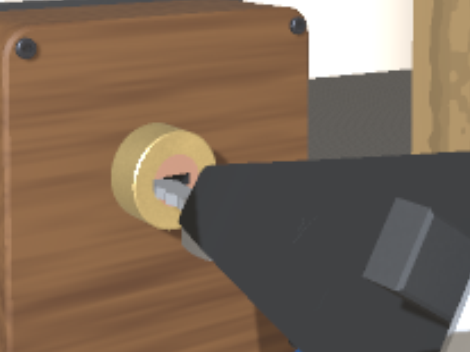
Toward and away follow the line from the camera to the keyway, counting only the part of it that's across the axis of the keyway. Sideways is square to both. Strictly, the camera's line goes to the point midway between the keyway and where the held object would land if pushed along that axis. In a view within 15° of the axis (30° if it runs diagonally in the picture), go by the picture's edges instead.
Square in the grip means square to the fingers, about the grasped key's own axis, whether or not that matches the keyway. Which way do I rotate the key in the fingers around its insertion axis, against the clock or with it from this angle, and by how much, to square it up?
With the clock, 31°
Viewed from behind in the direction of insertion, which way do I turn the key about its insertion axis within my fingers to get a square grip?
Clockwise
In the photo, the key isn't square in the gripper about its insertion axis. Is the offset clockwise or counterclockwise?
Counterclockwise
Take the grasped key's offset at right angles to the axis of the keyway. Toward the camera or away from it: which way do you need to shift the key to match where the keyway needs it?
Away
